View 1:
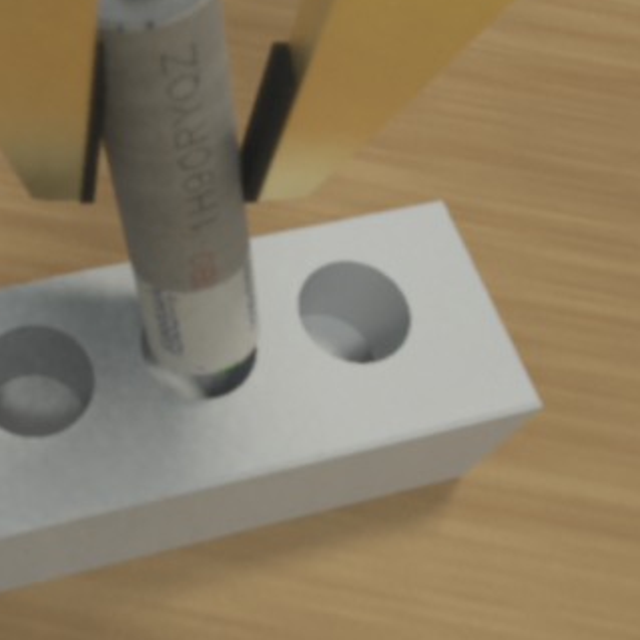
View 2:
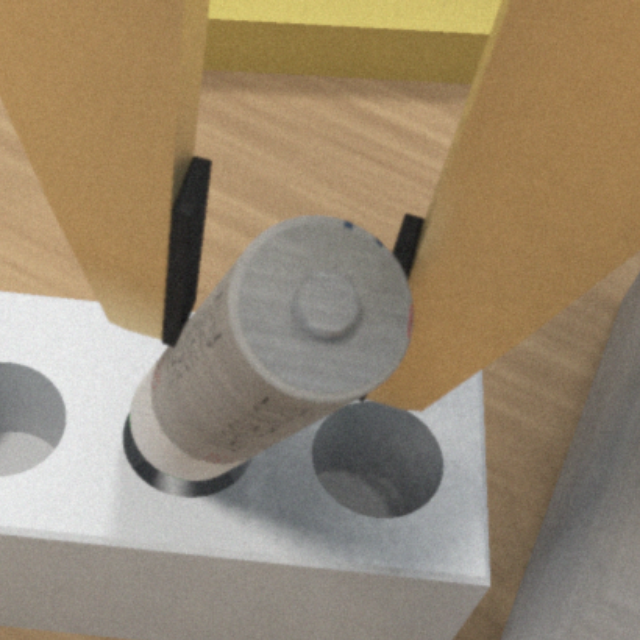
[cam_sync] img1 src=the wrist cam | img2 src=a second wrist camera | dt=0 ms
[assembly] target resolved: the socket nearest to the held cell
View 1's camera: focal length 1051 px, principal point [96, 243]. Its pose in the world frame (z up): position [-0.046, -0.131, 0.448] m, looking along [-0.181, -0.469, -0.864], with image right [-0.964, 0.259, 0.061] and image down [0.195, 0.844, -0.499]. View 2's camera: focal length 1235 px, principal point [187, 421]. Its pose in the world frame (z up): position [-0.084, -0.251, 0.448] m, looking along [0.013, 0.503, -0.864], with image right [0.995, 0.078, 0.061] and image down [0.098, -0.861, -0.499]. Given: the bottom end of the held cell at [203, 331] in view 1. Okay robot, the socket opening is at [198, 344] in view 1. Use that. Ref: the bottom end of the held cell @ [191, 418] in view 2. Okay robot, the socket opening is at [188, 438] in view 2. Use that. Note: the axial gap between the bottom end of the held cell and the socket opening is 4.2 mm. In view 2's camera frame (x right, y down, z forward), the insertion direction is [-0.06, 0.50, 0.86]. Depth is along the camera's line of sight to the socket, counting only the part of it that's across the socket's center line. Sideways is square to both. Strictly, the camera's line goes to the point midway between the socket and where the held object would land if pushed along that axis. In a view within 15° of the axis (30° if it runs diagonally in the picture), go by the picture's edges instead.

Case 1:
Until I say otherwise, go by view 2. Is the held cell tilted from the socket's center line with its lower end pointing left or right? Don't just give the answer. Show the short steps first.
Lower end at [191, 418]
50 mm back along its center line: [324, 306]
If it were straight, that would be at [233, 95]
The difference has a component of 113.5 px right
At about 13.22 px/mm, that's 113.5 / 13.22 = 8.6 mm
Its top leans asin(8.6 / 50) = 10° that way, so its lower end points left
Final answer: left

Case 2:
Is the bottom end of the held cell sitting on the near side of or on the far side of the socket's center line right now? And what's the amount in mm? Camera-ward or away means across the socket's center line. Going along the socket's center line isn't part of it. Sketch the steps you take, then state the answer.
View 2: lower end at [191, 418], socket at [188, 438]
View 1: lower end at [203, 331], socket at [198, 344]
Let g be the gap along the axis, d the offset away from view 2's camera, and s the offset to the right in view 2
s ≈ 0.0 mm
In view 2 it looks 2.3 mm out along the axis: 0.49 g + 0.87 d = 2.3
In view 1 it looks 1.7 mm out along the axis: 0.44 g - 0.75 d - 0.49 s = 1.7
Solving: g = 4.3 mm, d = 0.2 mm
Final answer: 0.2 mm to the far side

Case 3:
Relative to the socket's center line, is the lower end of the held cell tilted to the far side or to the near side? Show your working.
Lower end at [191, 418]
50 mm back along its center line: [324, 306]
If it were straight, that would be at [233, 95]
The difference has a component of 166.4 px to the near side
At about 10.18 px/mm, that's 166.4 / 10.18 = 16.3 mm
Its top leans asin(16.3 / 50) = 19° that way, so its lower end points to the far side
Final answer: far side
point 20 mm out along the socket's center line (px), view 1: [224, 271]
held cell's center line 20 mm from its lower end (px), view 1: [183, 216]
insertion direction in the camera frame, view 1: [-0.06, 0.50, 0.86]
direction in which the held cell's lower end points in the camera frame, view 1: [0.18, 0.71, 0.68]
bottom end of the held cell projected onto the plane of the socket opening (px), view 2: [189, 436]
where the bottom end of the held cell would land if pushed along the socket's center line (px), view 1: [198, 345]
